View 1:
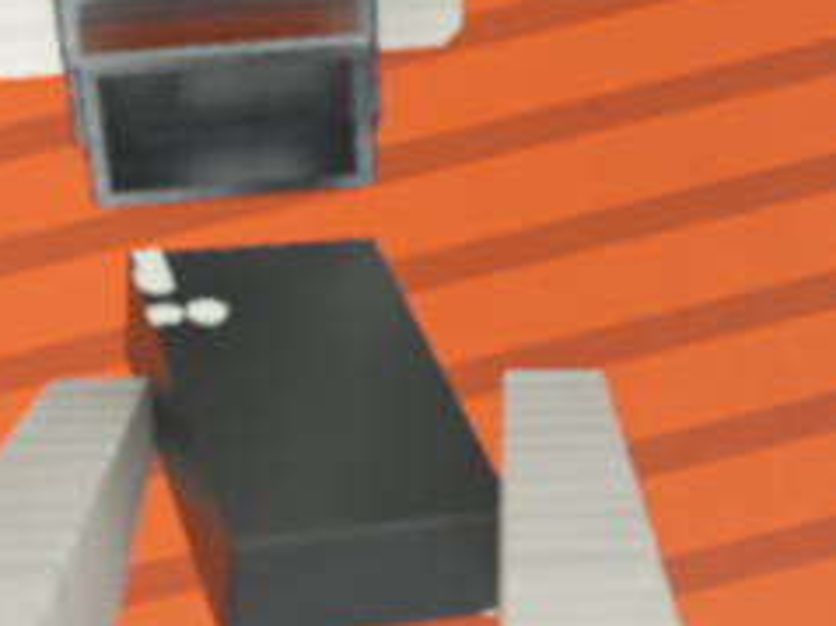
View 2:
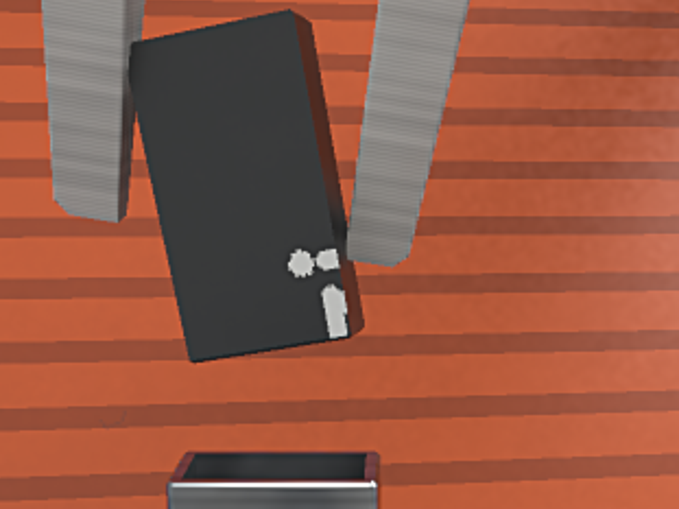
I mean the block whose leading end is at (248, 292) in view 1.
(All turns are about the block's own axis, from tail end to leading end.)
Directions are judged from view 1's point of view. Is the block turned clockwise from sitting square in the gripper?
Yes

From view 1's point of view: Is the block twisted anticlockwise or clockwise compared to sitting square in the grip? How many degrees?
Clockwise, 9.3 degrees

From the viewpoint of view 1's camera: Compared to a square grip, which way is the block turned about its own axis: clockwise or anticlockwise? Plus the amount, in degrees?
Clockwise, 9.3 degrees
